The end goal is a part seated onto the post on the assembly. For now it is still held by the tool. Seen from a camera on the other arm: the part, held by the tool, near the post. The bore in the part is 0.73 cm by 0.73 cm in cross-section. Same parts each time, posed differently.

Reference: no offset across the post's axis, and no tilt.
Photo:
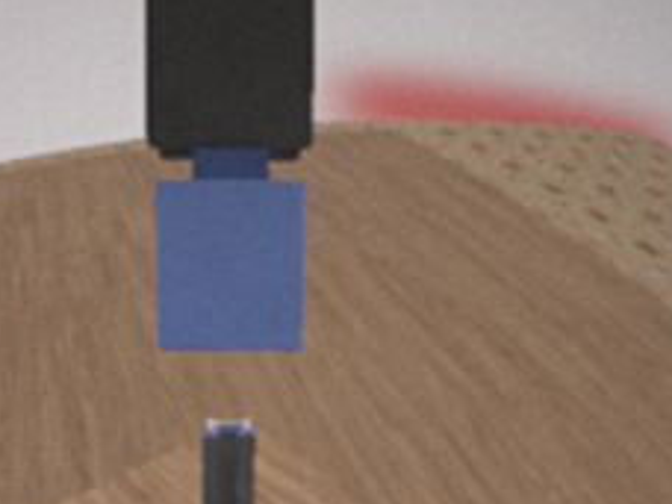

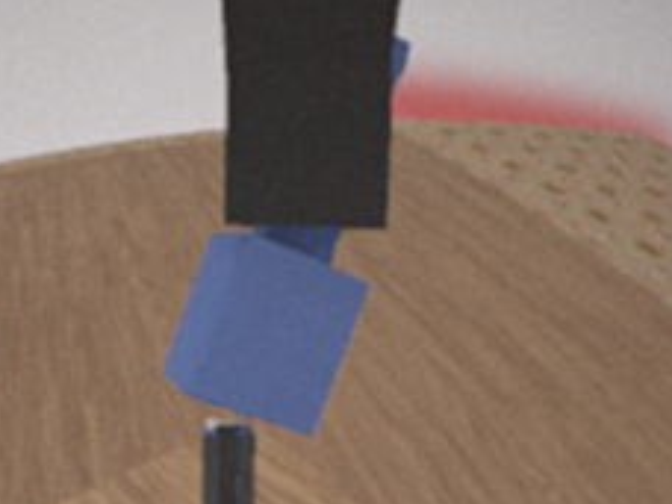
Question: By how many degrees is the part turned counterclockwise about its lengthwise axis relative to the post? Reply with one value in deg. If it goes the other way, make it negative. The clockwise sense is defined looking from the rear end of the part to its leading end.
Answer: 15
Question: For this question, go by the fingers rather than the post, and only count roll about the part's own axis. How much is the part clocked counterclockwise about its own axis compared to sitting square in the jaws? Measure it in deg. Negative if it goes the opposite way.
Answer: 14
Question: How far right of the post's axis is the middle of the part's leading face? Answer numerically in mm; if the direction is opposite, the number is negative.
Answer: 0.6

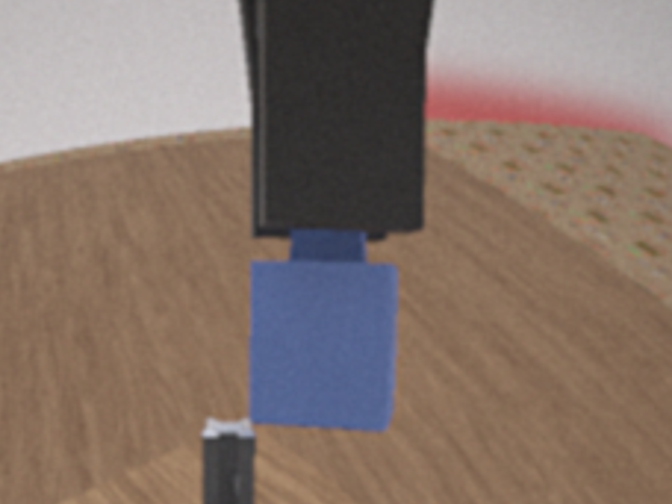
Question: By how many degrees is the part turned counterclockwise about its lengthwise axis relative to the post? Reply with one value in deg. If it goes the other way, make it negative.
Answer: -16
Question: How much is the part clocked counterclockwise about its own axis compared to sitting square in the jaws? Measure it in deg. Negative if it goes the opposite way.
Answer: -17
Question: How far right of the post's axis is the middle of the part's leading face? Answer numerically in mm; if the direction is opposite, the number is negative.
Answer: 12.4

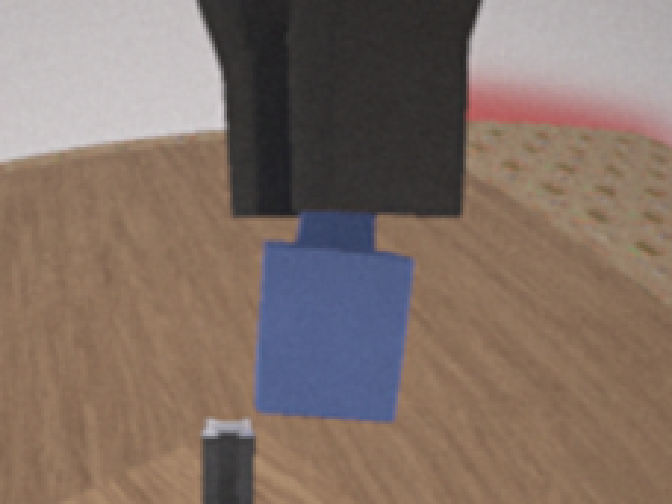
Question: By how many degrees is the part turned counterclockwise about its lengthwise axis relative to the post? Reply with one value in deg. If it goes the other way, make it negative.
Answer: -1
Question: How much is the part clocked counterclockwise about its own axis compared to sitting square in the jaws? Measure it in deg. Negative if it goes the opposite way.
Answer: -24
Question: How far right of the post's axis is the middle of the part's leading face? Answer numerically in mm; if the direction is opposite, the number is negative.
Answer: 11.6

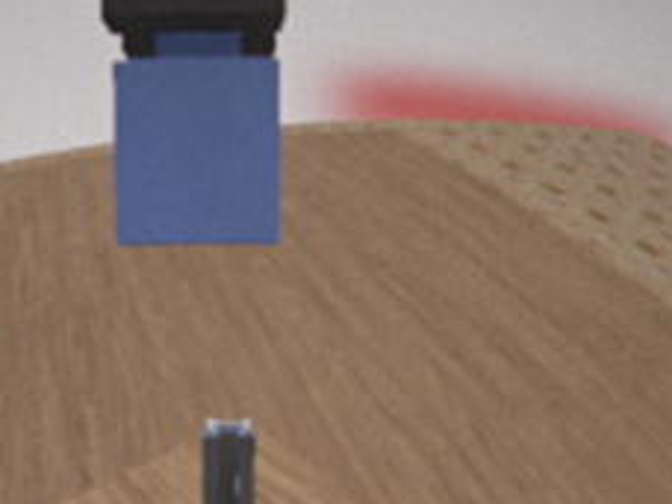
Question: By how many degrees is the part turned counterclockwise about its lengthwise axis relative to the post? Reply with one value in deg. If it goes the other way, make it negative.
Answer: 0
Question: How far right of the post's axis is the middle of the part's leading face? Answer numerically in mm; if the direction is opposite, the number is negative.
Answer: -3.5

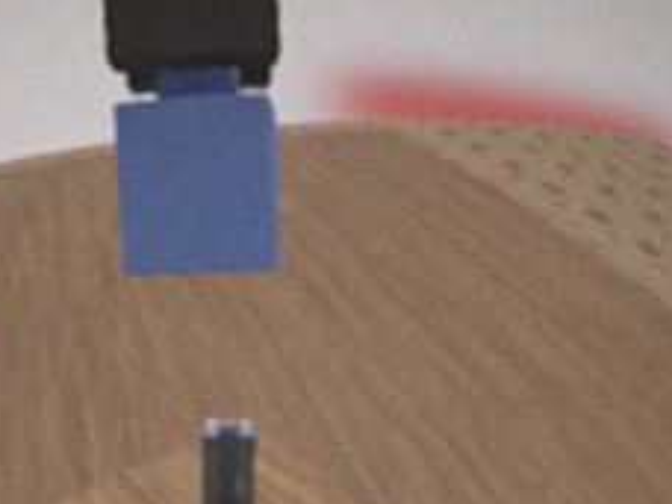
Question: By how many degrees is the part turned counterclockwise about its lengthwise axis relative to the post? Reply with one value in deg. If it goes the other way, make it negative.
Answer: -7
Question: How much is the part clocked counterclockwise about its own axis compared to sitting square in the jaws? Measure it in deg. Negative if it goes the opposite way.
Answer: -7
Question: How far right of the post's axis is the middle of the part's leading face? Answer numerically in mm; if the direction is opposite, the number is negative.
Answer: -2.7

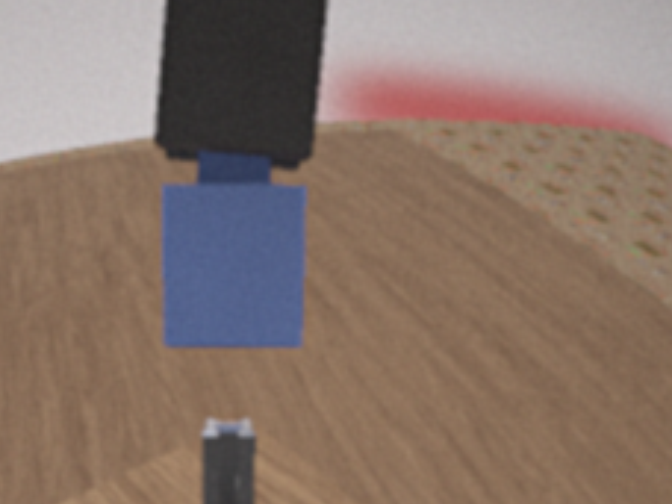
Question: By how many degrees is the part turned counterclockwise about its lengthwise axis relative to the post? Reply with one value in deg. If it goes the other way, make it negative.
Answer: 0
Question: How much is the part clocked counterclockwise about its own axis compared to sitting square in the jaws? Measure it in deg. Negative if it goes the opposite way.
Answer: 0
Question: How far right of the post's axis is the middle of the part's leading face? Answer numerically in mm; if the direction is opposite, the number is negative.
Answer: 0.4

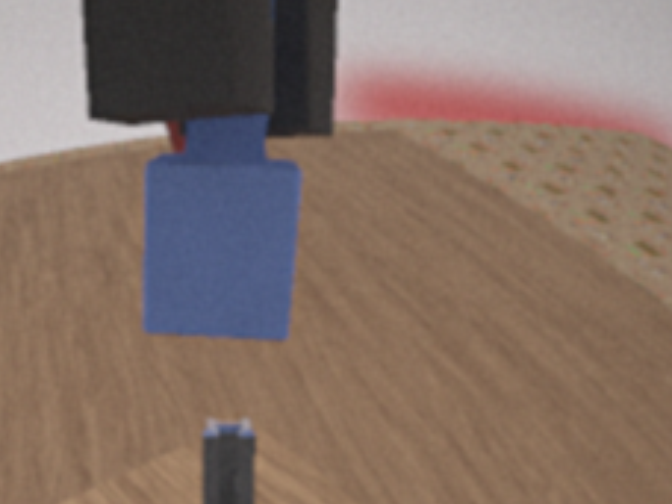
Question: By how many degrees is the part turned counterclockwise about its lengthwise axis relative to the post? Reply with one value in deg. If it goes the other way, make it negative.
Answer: -1
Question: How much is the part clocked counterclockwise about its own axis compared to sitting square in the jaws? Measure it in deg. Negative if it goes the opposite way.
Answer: 28
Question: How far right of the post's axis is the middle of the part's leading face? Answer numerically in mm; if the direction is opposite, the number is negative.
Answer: -1.4
